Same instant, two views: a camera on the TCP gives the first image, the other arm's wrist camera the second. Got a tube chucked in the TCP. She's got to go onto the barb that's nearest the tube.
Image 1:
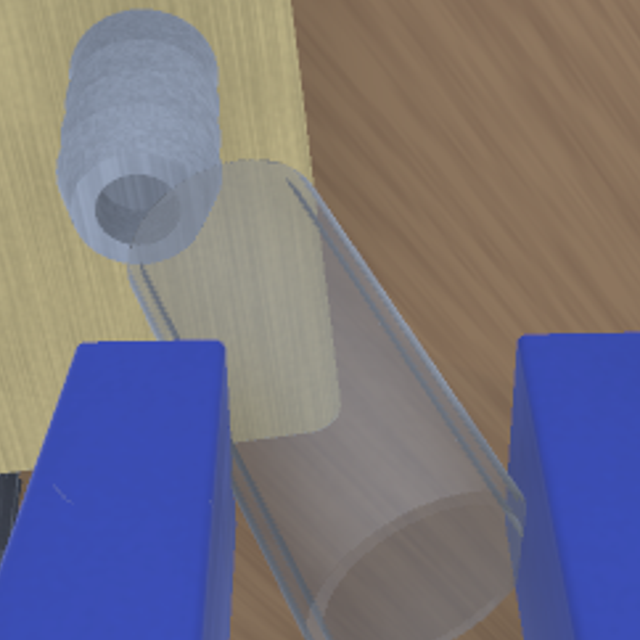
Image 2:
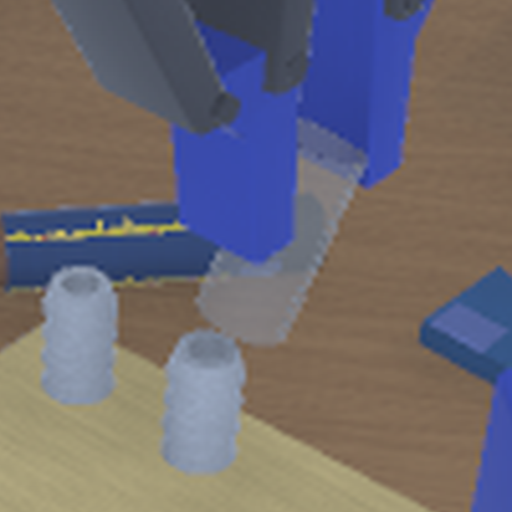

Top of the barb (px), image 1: (138, 210)
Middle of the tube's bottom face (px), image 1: (225, 241)
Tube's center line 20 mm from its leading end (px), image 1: (331, 423)
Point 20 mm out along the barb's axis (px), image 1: (130, 377)
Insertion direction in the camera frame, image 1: [-0.10, -0.54, 0.83]
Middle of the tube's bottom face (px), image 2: (240, 319)
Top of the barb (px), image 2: (207, 349)
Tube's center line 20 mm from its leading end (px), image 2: (287, 216)
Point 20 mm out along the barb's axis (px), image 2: (216, 249)
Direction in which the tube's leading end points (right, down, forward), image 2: [-0.33, 0.86, 0.39]
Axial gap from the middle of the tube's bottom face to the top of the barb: 3 mm
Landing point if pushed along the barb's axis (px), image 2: (238, 335)
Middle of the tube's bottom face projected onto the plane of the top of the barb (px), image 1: (224, 217)

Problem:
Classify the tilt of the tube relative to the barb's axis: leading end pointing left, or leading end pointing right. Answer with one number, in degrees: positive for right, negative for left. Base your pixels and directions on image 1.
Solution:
-20

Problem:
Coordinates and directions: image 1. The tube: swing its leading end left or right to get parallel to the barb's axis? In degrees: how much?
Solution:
Right, 20 deg

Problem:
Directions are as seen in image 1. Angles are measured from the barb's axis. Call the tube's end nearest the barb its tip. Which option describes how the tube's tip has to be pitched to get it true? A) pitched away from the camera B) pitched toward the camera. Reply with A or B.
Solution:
A

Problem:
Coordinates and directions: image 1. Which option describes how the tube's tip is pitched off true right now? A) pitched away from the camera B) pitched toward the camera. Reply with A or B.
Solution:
B

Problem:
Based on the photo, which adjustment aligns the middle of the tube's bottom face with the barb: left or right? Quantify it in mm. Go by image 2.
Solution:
Left, 5 mm

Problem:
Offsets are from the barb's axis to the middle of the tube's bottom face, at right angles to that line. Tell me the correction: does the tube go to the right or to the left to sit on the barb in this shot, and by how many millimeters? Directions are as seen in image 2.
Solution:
To the left, 5 millimeters

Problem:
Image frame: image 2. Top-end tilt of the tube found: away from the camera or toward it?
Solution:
The top end is tilted 11° away from the camera.
